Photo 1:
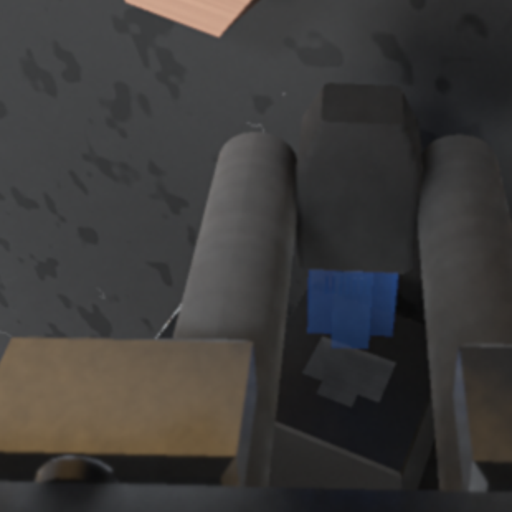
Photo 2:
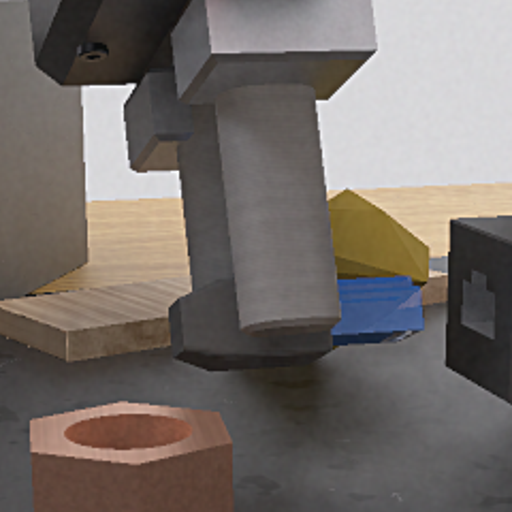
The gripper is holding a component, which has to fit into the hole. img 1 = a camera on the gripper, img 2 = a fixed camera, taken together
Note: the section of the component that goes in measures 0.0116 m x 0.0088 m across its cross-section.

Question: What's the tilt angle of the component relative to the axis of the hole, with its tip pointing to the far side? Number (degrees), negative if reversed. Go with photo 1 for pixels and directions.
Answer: +1

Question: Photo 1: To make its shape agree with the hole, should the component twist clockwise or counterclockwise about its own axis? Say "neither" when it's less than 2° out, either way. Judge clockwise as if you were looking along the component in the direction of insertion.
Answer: clockwise

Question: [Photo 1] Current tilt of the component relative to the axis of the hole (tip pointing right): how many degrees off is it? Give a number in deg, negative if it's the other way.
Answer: -2
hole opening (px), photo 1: (349, 368)
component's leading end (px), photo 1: (350, 315)
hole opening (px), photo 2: (478, 309)
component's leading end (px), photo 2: (410, 314)
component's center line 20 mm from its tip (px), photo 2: (285, 321)
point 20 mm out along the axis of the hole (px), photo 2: (357, 317)
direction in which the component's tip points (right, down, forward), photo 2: [0.97, -0.08, 0.24]
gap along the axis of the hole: 11.2 mm
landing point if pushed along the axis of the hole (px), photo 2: (478, 309)
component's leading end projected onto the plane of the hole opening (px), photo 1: (349, 367)
